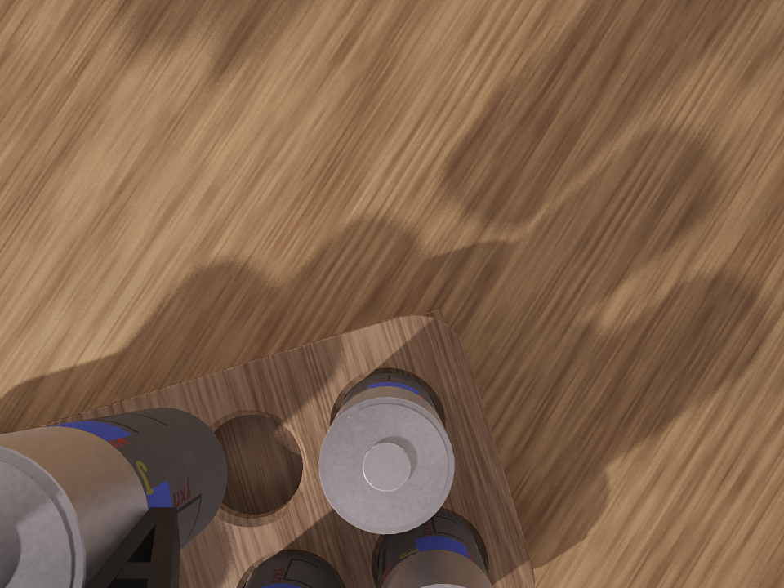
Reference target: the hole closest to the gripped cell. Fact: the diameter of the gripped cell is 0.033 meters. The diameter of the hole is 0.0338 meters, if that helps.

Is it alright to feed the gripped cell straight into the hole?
No. Tilt the gripped cell's rear end 6° toward the bottom of the picture, pivoting on its tip. Move the gripped cell 0.0100 m to the right and 0.0111 m toward the bottom of the picture. Then push it straight in.
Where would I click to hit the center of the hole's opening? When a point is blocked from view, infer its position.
(249, 468)
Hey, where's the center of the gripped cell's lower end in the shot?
(159, 477)
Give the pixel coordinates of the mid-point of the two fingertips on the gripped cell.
(51, 526)
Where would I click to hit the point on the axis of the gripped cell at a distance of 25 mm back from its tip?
(104, 503)
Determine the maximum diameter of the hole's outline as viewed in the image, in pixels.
105
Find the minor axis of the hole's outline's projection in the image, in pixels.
103
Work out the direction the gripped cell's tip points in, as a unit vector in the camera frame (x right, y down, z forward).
[-0.01, 0.14, 0.99]
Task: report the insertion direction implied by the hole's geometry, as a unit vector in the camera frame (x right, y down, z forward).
[0.00, 0.03, 1.00]
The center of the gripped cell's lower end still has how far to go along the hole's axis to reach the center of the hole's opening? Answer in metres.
0.0447 m
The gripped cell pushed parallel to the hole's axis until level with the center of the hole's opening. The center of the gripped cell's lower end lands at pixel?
(219, 433)
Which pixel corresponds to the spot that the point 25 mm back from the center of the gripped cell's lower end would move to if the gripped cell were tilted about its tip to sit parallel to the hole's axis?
(102, 517)
